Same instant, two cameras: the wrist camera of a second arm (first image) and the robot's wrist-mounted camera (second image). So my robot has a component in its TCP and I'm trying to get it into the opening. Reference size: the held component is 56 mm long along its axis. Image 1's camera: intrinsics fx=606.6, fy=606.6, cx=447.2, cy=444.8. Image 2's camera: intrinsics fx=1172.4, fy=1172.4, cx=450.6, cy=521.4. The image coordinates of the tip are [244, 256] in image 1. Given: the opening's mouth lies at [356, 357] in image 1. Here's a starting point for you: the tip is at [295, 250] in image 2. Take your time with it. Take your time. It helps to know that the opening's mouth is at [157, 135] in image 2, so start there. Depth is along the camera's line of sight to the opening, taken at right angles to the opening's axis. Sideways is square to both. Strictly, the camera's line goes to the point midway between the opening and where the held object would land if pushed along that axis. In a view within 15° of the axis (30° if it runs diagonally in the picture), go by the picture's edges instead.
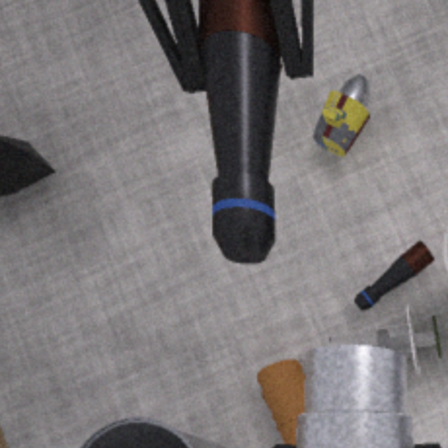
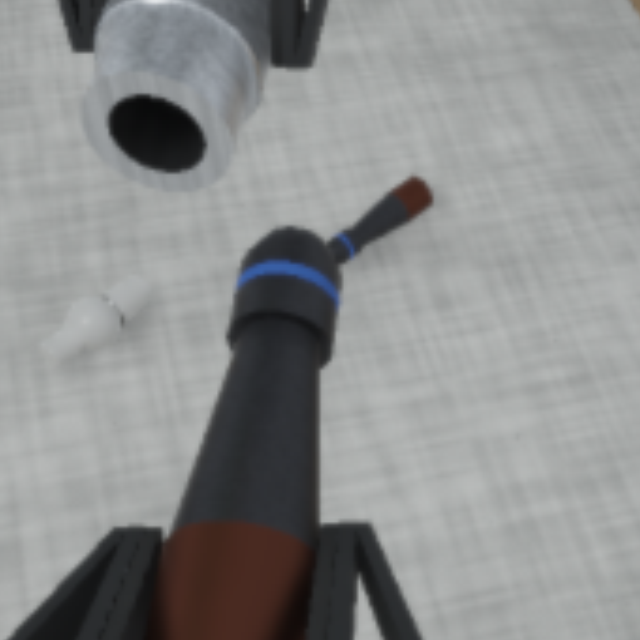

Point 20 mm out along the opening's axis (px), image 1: [356, 257]
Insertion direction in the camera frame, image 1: [0.01, 1.00, -0.08]
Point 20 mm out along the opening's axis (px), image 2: [118, 251]
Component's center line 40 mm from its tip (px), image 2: [244, 554]
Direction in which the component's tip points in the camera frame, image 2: [0.06, -0.87, 0.50]
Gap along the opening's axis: 20 mm
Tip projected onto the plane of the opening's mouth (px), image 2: [322, 134]
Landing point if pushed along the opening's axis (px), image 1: [242, 355]
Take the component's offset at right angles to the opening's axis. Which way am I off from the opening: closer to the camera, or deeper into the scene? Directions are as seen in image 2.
Closer to the camera.
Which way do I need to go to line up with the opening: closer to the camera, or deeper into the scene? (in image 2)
Deeper into the scene.
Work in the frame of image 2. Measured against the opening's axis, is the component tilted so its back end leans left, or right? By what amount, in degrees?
Right, 2 degrees
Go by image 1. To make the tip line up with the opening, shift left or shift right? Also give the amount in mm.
Right, 21 mm
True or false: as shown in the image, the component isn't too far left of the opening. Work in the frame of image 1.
False
